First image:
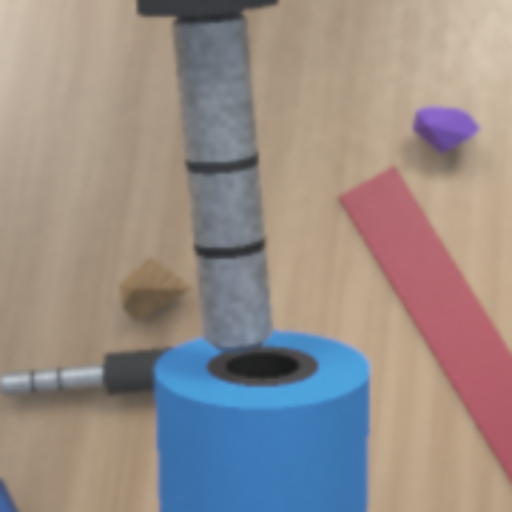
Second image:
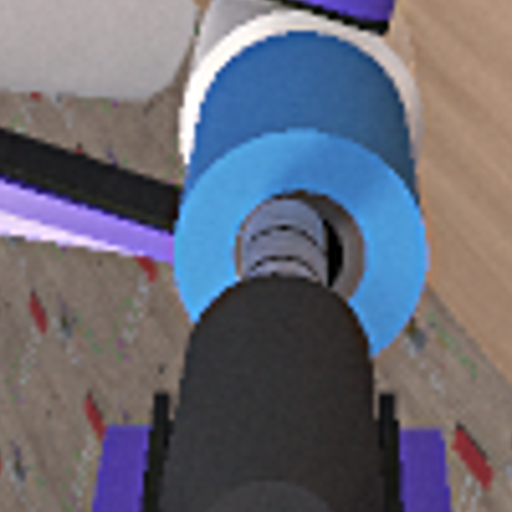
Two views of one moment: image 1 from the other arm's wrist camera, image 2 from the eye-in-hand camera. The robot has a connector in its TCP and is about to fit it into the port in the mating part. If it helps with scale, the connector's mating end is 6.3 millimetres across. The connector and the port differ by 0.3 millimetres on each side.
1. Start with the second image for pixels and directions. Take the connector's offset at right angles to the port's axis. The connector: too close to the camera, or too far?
Too close

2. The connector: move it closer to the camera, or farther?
Farther

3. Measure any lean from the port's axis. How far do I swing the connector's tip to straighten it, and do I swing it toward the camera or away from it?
4.6°, toward the camera

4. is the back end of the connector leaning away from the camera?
no

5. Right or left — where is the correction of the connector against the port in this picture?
Right
